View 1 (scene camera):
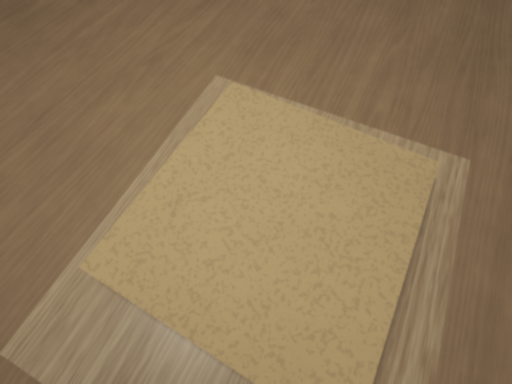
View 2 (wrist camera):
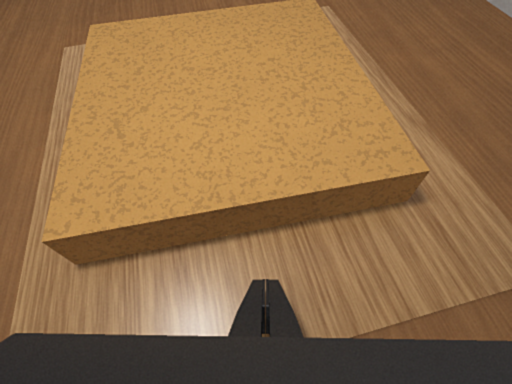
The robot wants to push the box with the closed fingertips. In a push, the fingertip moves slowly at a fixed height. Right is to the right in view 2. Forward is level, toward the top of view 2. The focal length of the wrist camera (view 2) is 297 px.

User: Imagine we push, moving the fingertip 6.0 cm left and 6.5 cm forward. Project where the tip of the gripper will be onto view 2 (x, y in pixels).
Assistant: [172, 189]

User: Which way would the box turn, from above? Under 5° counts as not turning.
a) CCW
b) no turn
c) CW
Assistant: c
